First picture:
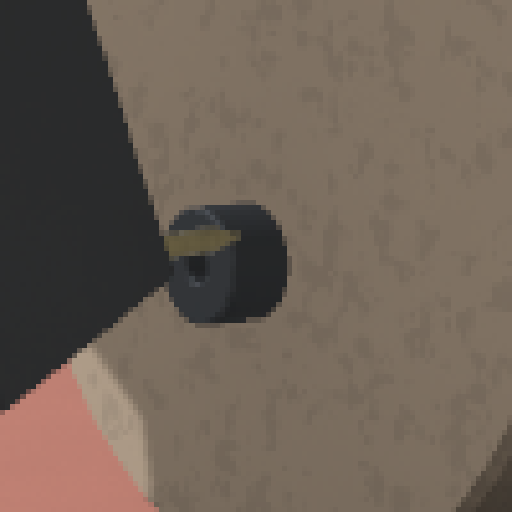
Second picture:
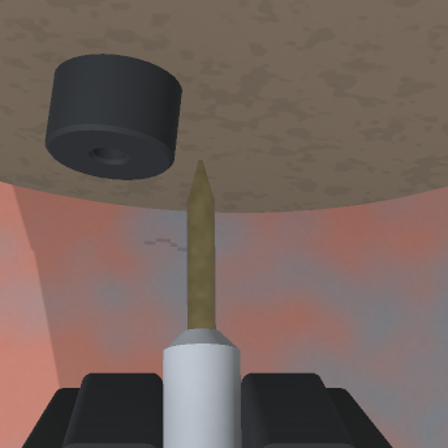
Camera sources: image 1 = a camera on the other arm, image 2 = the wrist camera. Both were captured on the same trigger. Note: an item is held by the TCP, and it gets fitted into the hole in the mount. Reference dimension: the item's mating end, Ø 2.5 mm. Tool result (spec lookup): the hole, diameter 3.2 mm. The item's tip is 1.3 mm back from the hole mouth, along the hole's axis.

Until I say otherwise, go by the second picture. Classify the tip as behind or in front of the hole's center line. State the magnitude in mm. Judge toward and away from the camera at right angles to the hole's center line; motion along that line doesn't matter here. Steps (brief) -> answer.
The second picture: tip at (200, 160), hole at (109, 156)
The first picture: tip at (239, 235), hole at (195, 266)
Let g be the gap along the axis, d the offset away from the second picture's camera, and s the offset to the right in the second picture
s ≈ 8.4 mm
In the second picture it looks -0.8 mm out along the axis: 0.93 g + 0.38 d - 0.02 s = -0.8
In the first picture it looks -2.7 mm across the axis (down is positive): 0.97 d + 0.24 s = -2.7
Solving: g = 1.3 mm, d = -4.9 mm
Answer: In front, 4.9 mm

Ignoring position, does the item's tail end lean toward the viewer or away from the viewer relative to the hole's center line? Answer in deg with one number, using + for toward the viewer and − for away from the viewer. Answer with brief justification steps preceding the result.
Tip at (200, 160)
20 mm back along its center line: (201, 381)
If it were straight, that would be at (177, 378)
The difference has a component of 0.7 px away from the viewer
At about 2.35 px/mm, that's 0.7 / 2.35 = 0.3 mm
Its tail end leans asin(0.3 / 20) = 1° that way, so its tip points toward the viewer
Answer: -1

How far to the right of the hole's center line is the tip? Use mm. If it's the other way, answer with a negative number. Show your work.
Tip at (200, 160), hole at (109, 156)
Gap along the axis ≈ 1.3 mm
Pushed straight in, it lands at (202, 147)
Its miss has a component of 91.1 px to the right
Scale that way ≈ 10.87 px/mm
Offset = 91.1 / 10.87 = 8.4 mm
Answer: 8.4
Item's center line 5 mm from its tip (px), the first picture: (203, 241)
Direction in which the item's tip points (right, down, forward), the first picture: [0.74, -0.11, 0.67]
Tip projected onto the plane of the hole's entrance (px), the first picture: (249, 234)
